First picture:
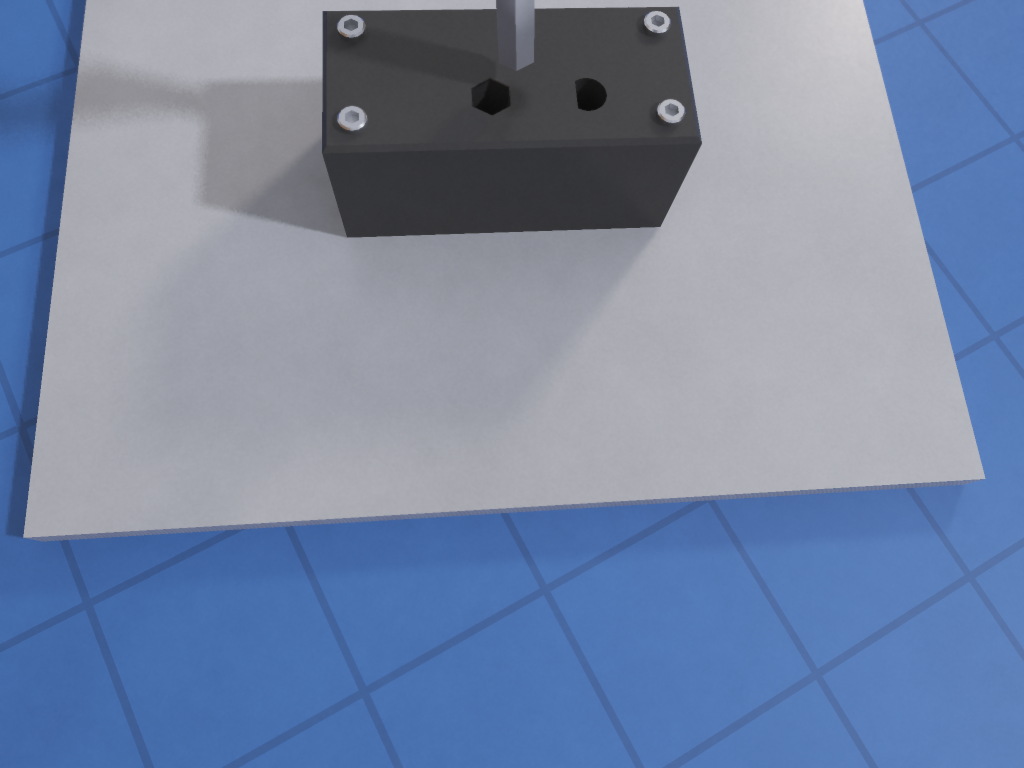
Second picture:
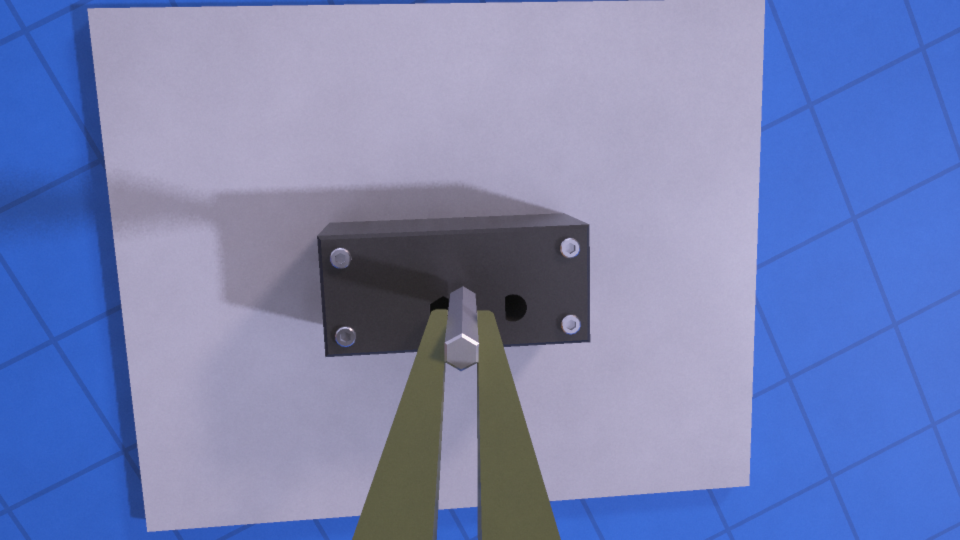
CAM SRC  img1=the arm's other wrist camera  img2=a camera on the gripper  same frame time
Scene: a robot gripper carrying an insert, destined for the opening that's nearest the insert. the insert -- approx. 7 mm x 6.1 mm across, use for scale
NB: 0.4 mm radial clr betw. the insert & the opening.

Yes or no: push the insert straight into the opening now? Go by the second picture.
No. Tilt the insert's tail end 4.6° right, pivoting on its tip. Turn it 3.3° counterclockwise, as seen from its tail end. Shift the insert 4.4 mm left and 4.0 mm toward the bottom of the picture. Then slide it straight in.
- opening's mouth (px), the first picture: (490, 96)
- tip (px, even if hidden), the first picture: (516, 56)
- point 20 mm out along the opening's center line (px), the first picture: (495, 11)
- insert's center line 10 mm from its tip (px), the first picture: (515, 12)
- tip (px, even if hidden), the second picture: (462, 300)
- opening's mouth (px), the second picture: (443, 311)
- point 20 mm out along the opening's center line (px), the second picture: (448, 331)
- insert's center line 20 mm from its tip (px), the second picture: (462, 317)
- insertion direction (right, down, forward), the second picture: [-0.10, -0.17, 0.98]
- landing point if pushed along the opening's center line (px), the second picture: (461, 295)
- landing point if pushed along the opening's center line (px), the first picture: (514, 77)
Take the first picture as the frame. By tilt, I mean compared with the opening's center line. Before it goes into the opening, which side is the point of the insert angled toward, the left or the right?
It's angled toward the right.
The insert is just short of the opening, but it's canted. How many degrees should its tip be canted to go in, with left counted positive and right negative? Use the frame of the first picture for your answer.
+4.7°
